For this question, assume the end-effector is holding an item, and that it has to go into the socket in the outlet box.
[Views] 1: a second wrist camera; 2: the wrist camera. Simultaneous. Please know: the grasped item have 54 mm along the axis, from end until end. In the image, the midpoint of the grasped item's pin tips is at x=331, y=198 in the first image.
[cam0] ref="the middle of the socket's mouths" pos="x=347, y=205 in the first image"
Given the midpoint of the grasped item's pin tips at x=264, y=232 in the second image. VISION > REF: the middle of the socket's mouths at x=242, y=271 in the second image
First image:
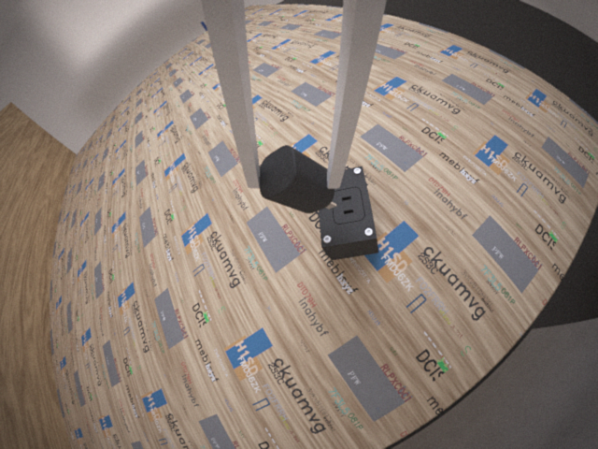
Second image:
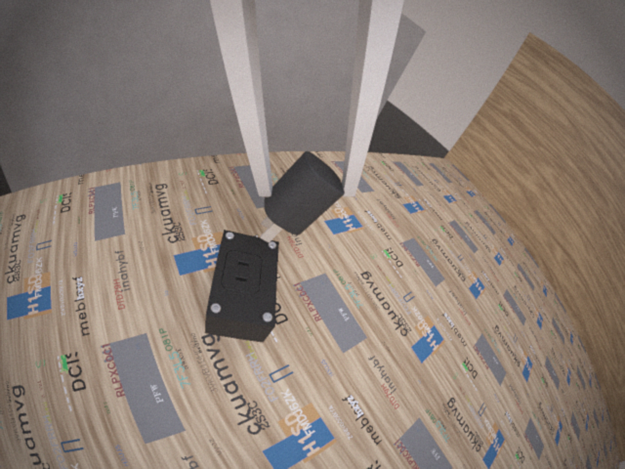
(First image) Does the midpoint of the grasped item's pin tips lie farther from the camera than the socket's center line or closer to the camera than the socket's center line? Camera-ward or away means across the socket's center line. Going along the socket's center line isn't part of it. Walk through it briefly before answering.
The first image: bottom at x=331, y=198, socket at x=347, y=205
The second image: bottom at x=264, y=232, socket at x=242, y=271
Let g be the gap along the axis, d the offset away from the first image's camera, and s the offset to the right in the first image
s ≈ -9.4 mm
In the first image it looks 8.0 mm out along the axis: 0.51 g + 0.86 d + 0.04 s = 8.0
In the second image it looks 26.6 mm out along the axis: 0.54 g - 0.79 d - 0.28 s = 26.6
Solving: g = 31.4 mm, d = -8.9 mm
Final answer: Closer
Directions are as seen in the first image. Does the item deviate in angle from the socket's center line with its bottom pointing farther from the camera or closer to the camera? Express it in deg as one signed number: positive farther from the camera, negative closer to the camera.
3
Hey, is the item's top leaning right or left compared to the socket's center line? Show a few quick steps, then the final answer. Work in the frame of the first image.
Bottom at x=331, y=198
50 mm back along its center line: x=280, y=173
If it were straight, that would be at x=309, y=151
The difference has a component of 35.6 px left
At about 1.84 px/mm, that's 35.6 / 1.84 = 19.3 mm
Its top leans asin(19.3 / 50) = 23° that way, so its bottom points right
Final answer: Left
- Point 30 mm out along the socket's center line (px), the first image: x=340, y=184
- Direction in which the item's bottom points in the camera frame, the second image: [-0.67, 0.59, 0.46]
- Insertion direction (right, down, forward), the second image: [-0.35, 0.62, 0.70]
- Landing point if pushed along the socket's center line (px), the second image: x=254, y=260
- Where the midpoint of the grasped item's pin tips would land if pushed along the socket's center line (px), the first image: x=340, y=218
